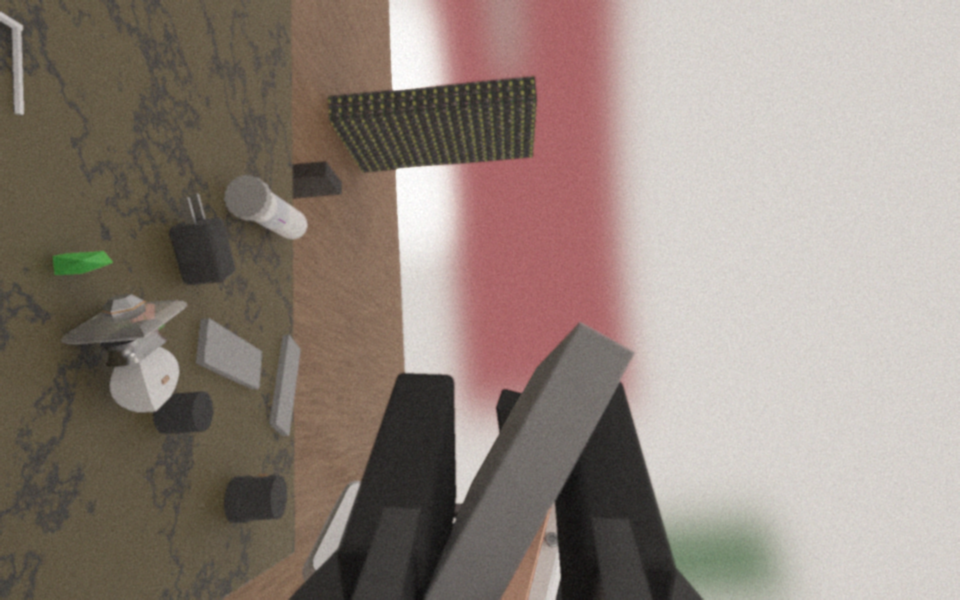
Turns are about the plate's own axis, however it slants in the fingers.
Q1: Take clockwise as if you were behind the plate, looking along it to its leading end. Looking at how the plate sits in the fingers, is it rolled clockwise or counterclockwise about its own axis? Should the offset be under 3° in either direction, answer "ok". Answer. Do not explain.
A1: clockwise
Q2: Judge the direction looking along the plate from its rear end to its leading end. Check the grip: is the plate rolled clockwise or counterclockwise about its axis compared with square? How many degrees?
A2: 28° clockwise
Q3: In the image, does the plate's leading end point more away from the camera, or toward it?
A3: away
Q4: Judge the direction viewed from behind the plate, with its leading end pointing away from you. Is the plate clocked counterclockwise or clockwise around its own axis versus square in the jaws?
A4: clockwise
